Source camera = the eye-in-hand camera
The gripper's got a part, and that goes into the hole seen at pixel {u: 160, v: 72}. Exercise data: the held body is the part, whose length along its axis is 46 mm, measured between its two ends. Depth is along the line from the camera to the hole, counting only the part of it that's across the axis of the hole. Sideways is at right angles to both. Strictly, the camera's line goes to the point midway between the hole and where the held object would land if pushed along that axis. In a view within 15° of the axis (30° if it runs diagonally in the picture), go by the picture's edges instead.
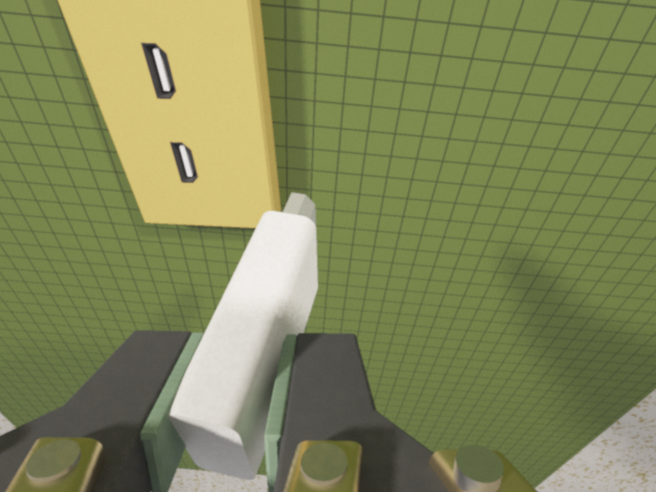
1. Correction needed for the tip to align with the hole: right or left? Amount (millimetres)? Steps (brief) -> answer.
Tip at [305, 220], hole at [160, 72]
Gap along the axis ≈ 50.7 mm
Pushed straight in, it lands at [324, 95]
Its miss has a component of 160.5 px right
Scale that way ≈ 3.89 px/mm
Offset = 160.5 / 3.89 = 41.3 mm
=> left, 41.3 mm
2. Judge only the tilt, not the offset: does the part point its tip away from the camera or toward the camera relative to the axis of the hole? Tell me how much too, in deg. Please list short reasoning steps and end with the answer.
Tip at [305, 220]
30 mm back along its center line: [254, 350]
If it were straight, that would be at [285, 353]
The difference has a component of 9.3 px away from the camera
At about 3.79 px/mm, that's 9.3 / 3.79 = 2.5 mm
Its tail end leans asin(2.5 / 30) = 5° that way, so its tip points toward the camera
=> toward, 5 degrees
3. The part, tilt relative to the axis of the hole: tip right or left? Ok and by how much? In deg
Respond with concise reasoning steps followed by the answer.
Tip at [305, 220]
30 mm back along its center line: [254, 350]
If it were straight, that would be at [285, 353]
The difference has a component of 26.2 px left
At about 6.29 px/mm, that's 26.2 / 6.29 = 4.2 mm
Its tail end leans asin(4.2 / 30) = 8° that way, so its tip points right
=> right, 8 degrees
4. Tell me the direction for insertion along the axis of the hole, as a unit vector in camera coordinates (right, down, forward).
[0.05, -0.72, 0.69]
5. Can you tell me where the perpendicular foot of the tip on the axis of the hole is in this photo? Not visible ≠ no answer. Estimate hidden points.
[76, 192]
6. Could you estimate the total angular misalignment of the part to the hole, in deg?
9 degrees
